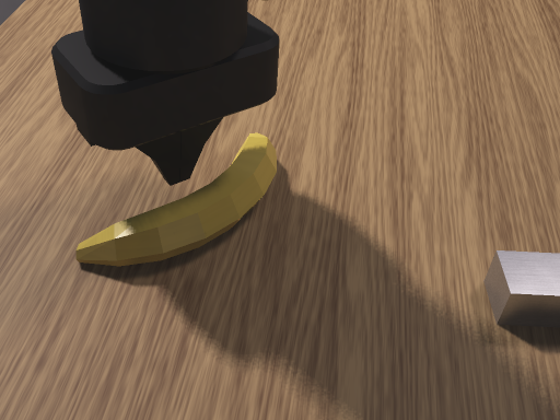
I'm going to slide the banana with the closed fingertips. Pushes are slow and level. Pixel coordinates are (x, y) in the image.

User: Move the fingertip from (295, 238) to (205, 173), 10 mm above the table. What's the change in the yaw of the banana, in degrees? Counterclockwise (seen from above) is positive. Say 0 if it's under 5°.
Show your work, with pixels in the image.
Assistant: In the image, it goes mostly left.
The center of mass is at (209, 201).
The push's line passes above the center of mass.
Pushing left, above the center of mass, turns it counterclockwise.
Answer: 35
